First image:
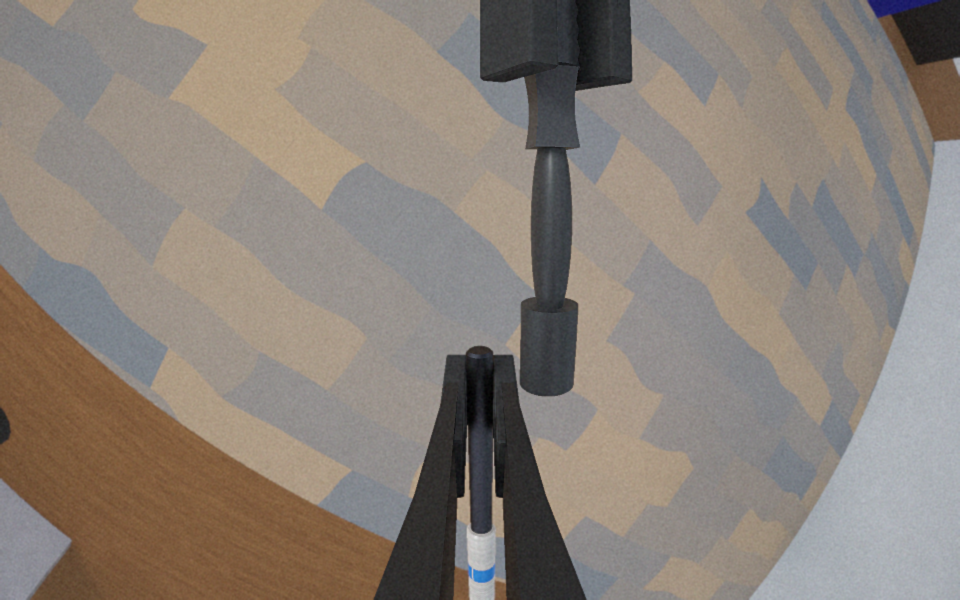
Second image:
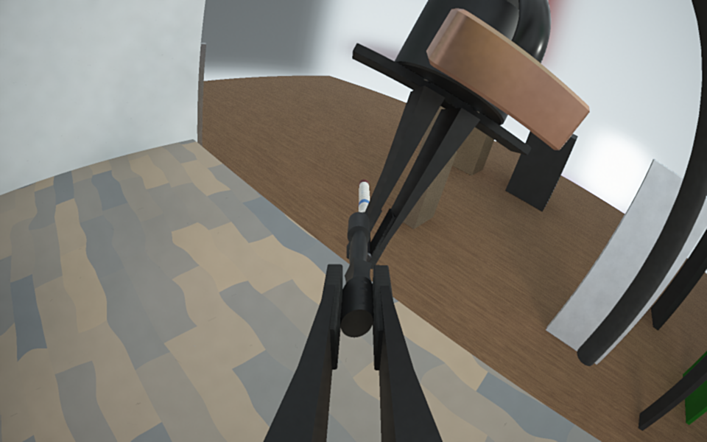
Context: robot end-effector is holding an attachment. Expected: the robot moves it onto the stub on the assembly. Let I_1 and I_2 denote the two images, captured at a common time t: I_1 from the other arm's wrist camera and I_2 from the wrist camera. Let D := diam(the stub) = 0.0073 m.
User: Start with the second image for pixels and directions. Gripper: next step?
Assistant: Shift the attachment 0.0039 m right and 0.0245 m away from the camera. Then slide it straight on.
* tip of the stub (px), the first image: (479, 350)
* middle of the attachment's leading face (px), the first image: (546, 384)
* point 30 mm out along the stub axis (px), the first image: (478, 235)
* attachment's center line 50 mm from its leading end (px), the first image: (551, 148)
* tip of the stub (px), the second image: (365, 258)
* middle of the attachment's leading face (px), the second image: (358, 221)
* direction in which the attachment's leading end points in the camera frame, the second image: [0.02, -0.42, 0.91]
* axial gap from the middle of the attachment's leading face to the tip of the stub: 0.0003 m
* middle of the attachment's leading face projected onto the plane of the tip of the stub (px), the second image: (358, 221)
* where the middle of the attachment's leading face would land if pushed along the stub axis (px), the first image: (546, 385)
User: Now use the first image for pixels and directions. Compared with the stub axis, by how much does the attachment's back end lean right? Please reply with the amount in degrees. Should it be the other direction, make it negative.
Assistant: -1
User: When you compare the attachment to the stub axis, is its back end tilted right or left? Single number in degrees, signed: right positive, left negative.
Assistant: -1
